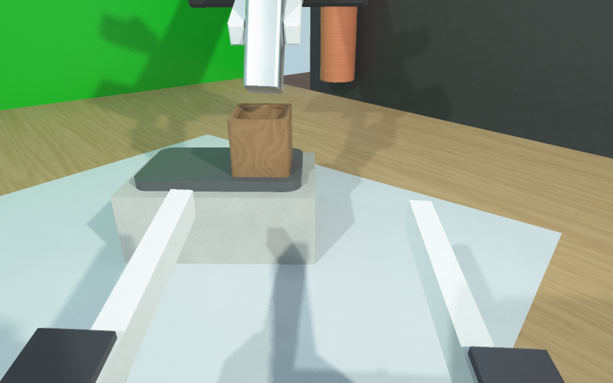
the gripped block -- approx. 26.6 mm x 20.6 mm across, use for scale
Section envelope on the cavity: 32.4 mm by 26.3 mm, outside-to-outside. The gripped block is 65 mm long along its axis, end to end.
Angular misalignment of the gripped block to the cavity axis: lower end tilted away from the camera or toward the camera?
toward

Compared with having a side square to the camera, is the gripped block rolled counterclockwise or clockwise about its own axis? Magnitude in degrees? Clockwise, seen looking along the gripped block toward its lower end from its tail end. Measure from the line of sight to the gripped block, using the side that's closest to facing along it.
clockwise, 7°

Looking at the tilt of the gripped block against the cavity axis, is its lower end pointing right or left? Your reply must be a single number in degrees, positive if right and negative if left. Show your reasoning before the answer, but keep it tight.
Lower end at (263, 90)
30 mm back along its center line: (265, 36)
If it were straight, that would be at (261, 34)
The difference has a component of 4.5 px right
At about 1.83 px/mm, that's 4.5 / 1.83 = 2.5 mm
Its tail end leans asin(2.5 / 30) = 5° that way, so its lower end points left
Answer: -5

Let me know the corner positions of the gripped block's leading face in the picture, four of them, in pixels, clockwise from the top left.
(243, 86), (278, 88), (281, 94), (250, 92)

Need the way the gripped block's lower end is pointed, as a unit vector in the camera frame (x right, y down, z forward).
[-0.05, 0.99, 0.12]

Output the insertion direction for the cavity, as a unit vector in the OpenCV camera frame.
[0.00, 0.91, 0.42]

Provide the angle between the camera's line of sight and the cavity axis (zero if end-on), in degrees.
76°

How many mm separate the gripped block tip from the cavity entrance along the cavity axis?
10.8 mm

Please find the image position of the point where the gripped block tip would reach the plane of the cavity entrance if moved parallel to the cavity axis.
(264, 109)

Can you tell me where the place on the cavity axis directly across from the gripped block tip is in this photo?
(260, 91)
